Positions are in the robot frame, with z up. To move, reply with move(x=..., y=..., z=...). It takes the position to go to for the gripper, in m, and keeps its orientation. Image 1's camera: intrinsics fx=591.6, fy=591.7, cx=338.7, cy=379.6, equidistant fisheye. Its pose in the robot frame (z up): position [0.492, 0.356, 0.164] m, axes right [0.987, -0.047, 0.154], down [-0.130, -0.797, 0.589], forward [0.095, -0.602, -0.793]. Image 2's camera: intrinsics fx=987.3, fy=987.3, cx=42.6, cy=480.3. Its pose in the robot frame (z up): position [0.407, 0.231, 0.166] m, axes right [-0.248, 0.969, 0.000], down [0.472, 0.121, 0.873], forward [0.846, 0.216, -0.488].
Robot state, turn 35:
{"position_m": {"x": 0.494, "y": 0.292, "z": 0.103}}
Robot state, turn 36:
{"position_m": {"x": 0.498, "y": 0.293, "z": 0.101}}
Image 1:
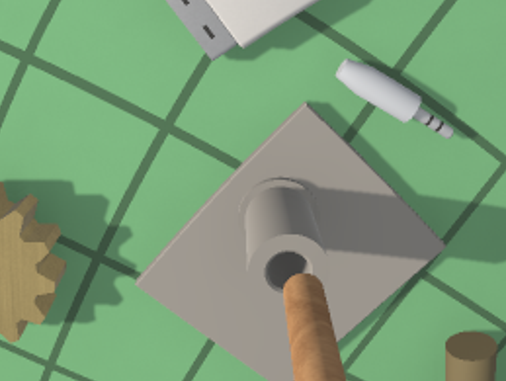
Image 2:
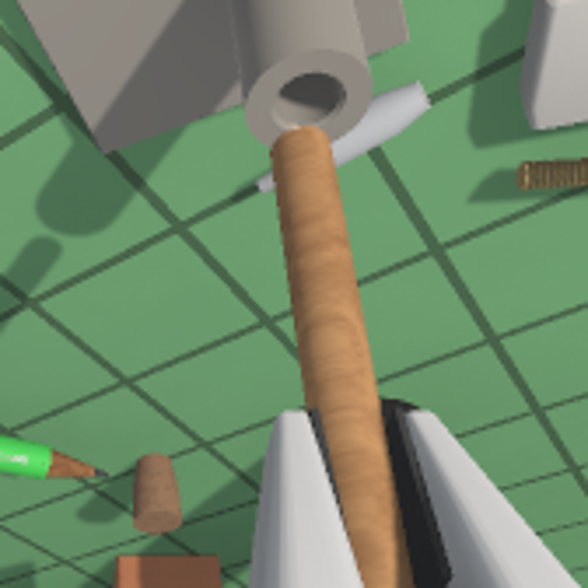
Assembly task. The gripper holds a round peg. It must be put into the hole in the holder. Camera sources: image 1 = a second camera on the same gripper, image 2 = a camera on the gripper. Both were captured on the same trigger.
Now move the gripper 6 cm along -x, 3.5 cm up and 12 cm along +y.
move(x=0.438, y=0.413, z=0.136)
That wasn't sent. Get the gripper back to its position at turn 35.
move(x=0.494, y=0.292, z=0.103)
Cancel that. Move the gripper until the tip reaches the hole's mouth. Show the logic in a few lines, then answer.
Now at {"x": 0.498, "y": 0.293, "z": 0.101}
Move by {"x": -0.002, "y": 0.001, "z": -0.008}
x: 0.498 - 0.002 = 0.496
y: 0.293 + 0.001 = 0.294
z: 0.101 - 0.008 = 0.093
Answer: move(x=0.496, y=0.294, z=0.093)
